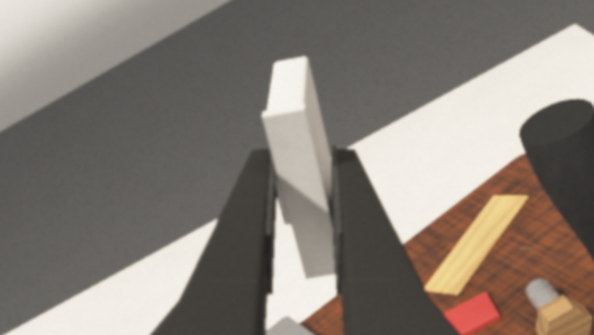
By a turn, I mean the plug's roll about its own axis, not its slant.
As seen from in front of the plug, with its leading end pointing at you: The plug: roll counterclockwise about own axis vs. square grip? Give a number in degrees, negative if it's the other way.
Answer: -12
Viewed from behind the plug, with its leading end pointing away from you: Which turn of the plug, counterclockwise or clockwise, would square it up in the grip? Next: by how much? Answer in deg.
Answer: 12° clockwise
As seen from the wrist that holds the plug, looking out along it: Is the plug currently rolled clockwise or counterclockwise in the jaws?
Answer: counterclockwise
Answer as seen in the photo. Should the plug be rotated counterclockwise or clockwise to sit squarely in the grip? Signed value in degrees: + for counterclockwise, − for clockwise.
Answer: -12
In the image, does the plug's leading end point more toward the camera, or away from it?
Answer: away
